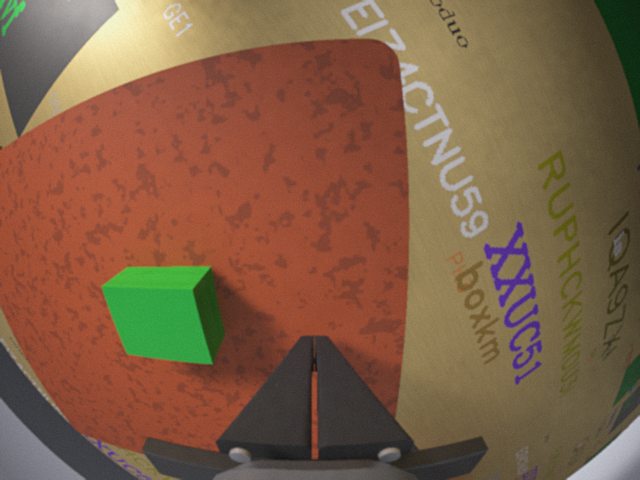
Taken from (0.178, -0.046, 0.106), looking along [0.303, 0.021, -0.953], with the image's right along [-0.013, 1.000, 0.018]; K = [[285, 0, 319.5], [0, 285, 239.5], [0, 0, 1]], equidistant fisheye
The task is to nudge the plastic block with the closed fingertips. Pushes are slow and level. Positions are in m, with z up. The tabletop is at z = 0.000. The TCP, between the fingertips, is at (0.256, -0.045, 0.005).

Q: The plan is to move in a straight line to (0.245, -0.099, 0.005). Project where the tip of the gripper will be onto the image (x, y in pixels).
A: (194, 312)

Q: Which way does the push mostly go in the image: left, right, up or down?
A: left

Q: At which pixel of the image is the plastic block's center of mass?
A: (164, 313)

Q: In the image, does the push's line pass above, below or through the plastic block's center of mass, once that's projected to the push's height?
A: Through it

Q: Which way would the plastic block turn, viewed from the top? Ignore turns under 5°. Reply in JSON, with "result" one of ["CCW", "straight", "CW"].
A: {"result": "straight"}
